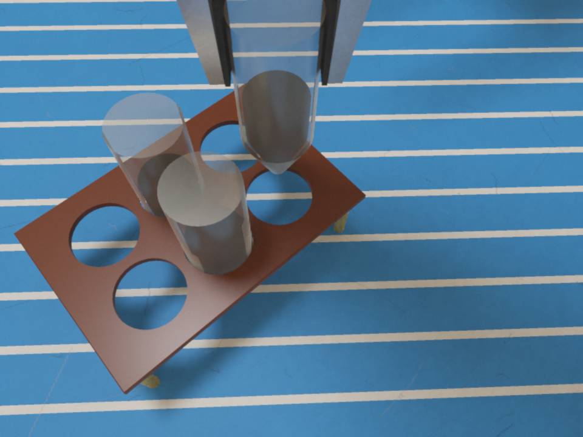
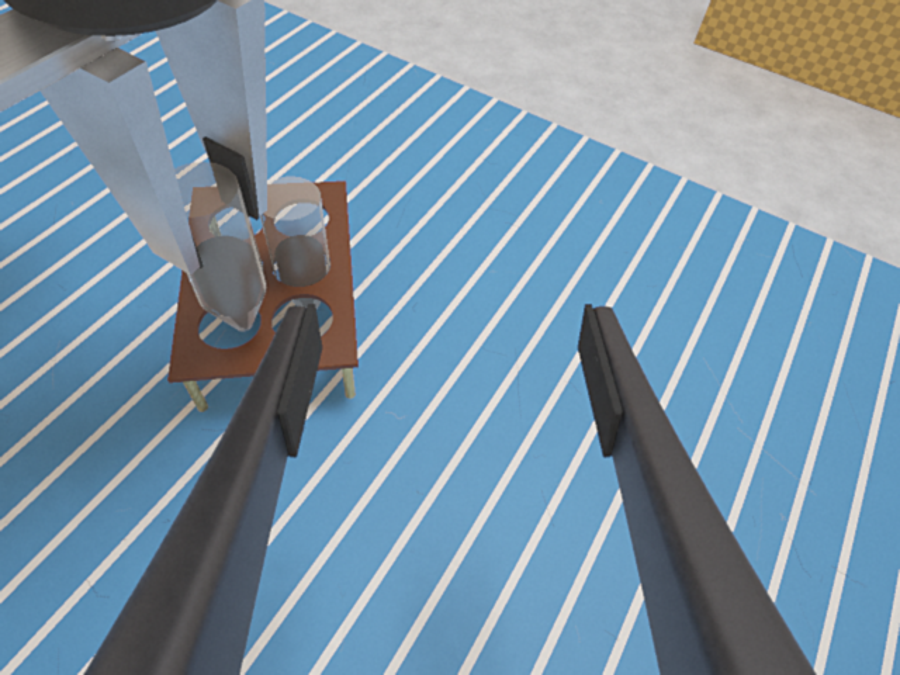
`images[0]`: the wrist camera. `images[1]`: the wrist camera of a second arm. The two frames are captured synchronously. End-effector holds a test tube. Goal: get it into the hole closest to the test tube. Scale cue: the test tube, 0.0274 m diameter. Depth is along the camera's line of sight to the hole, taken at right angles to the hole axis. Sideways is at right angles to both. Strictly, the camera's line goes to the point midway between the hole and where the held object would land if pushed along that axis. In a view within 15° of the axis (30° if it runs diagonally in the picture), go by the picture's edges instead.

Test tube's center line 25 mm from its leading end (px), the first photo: [277, 131]

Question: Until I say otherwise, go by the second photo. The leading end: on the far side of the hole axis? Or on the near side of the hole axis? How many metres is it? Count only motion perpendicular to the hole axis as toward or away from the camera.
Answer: Near side, 0.0082 m

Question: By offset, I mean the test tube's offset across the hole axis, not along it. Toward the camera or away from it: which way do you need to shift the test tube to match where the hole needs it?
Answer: Away
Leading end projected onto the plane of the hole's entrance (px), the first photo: [277, 174]

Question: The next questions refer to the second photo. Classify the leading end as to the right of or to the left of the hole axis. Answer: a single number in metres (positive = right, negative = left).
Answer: 0.0056

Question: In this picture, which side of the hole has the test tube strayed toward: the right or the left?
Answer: It has strayed toward the right.
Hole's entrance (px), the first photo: [279, 194]
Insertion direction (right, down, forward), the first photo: [-0.02, 0.43, 0.90]
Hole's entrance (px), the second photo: [229, 322]
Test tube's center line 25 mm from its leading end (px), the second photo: [231, 289]
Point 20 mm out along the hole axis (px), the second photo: [219, 295]
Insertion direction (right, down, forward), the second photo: [-0.07, 0.57, 0.82]
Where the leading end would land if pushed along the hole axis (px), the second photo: [246, 332]
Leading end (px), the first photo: [277, 167]
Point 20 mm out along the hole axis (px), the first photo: [278, 169]
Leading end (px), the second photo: [244, 325]
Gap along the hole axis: 0.0056 m
